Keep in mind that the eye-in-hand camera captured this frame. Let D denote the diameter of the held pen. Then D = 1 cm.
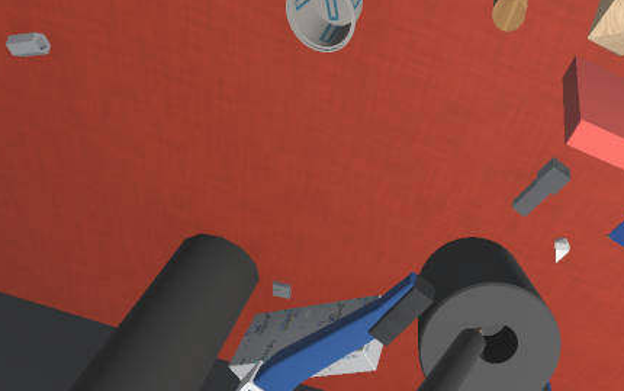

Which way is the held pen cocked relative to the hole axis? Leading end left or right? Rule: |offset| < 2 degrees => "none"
right
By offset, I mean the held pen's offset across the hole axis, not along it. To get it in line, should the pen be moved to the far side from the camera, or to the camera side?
To the far side from the camera, 8.3 mm.
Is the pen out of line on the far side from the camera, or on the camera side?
On the camera side, 8.3 mm.
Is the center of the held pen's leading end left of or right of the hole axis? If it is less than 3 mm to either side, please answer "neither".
left
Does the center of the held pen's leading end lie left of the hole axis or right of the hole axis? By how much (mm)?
3.8 mm left
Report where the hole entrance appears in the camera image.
[496, 344]
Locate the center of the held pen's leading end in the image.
[480, 328]
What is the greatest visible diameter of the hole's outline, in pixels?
43
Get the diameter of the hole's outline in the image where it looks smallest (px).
39
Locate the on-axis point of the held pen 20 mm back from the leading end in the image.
[464, 351]
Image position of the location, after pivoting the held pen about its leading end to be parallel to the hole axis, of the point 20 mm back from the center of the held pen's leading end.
[487, 351]
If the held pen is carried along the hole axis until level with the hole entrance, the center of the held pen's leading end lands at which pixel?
[480, 327]
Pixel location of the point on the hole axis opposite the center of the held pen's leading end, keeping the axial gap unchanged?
[496, 344]
